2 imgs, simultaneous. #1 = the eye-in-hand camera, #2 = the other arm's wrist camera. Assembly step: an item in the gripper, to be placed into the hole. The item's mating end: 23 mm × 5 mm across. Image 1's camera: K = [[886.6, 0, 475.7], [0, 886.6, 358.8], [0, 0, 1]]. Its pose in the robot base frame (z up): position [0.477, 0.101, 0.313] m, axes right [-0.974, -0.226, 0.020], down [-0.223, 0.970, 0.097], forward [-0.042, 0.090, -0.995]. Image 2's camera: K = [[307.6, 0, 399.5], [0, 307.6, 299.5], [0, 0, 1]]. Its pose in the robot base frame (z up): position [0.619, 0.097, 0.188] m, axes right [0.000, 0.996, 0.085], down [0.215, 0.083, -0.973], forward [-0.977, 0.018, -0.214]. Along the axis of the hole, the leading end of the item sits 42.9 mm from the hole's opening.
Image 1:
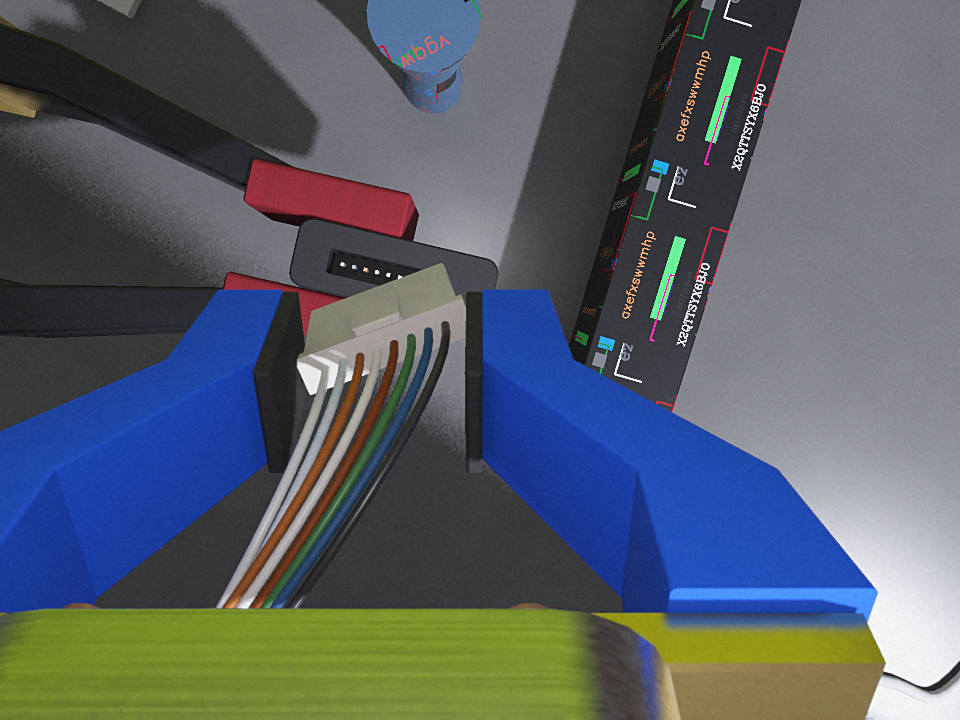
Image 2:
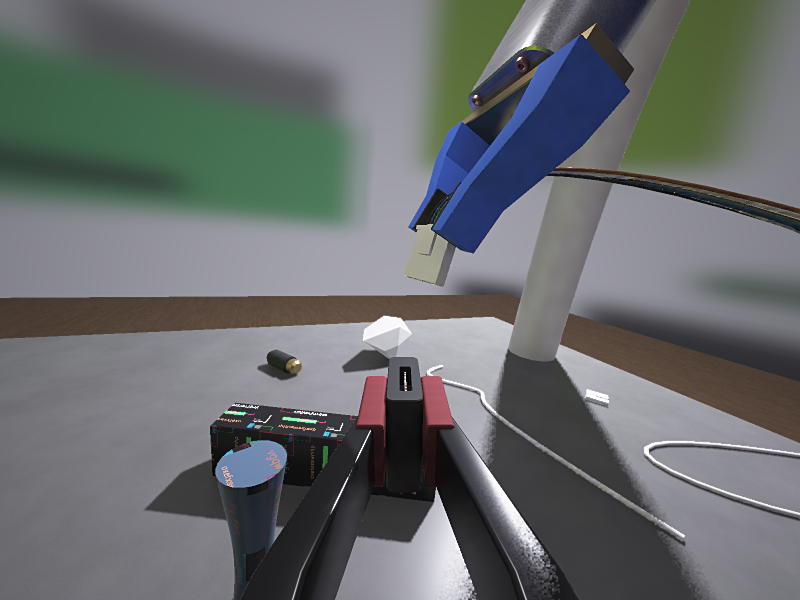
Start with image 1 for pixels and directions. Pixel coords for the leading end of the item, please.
(381, 300)
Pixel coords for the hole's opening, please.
(382, 272)
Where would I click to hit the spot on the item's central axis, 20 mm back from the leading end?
(385, 338)
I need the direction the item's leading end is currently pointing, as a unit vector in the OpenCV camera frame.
[-0.12, -0.33, 0.94]
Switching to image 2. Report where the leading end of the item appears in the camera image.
(422, 281)
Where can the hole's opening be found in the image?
(405, 377)
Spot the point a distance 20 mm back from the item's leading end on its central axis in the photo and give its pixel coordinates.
(436, 236)
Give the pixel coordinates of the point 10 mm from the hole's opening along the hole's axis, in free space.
(405, 356)
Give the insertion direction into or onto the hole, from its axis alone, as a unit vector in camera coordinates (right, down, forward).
[0.00, 0.98, 0.21]
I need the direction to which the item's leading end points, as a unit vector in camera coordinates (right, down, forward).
[-0.29, 0.96, 0.05]
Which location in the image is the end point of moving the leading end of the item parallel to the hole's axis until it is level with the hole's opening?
(420, 373)
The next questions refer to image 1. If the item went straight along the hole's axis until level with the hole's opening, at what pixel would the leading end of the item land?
(394, 310)
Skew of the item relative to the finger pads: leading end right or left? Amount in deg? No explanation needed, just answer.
Left, 7.0 degrees
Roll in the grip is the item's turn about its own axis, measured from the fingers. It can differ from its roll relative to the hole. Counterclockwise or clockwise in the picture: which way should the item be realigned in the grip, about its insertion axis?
clockwise
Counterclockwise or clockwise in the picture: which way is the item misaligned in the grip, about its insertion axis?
counterclockwise
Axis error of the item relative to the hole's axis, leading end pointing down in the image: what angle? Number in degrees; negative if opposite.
-18.5
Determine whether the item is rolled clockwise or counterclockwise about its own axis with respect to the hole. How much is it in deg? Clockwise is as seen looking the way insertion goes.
Counterclockwise, 33.5 degrees
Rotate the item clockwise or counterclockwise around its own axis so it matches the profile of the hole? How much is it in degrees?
Clockwise, 33.5 degrees
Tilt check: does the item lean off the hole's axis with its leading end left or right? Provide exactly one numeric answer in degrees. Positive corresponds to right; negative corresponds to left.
-4.6
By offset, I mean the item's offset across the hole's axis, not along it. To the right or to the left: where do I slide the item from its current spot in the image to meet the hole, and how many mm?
To the left, 2.6 mm
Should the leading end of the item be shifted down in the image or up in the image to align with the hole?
Up
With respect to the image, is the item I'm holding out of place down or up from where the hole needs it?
down
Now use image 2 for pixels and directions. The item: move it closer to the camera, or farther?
Closer
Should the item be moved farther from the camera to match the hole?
No
